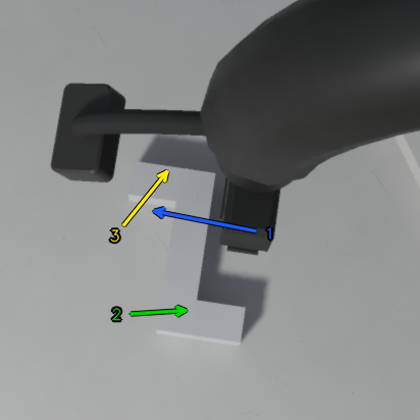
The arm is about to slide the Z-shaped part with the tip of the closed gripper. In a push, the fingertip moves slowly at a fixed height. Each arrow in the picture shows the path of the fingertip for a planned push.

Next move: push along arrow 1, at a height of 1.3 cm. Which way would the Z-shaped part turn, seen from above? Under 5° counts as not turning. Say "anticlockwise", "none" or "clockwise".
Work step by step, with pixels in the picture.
The push goes from [255, 230] to [154, 211].
In the picture, it goes mostly left.
The center of mass is at [186, 253].
The push's line passes above the center of mass.
Pushing left, above the center of mass, turns it counterclockwise.
Answer: anticlockwise
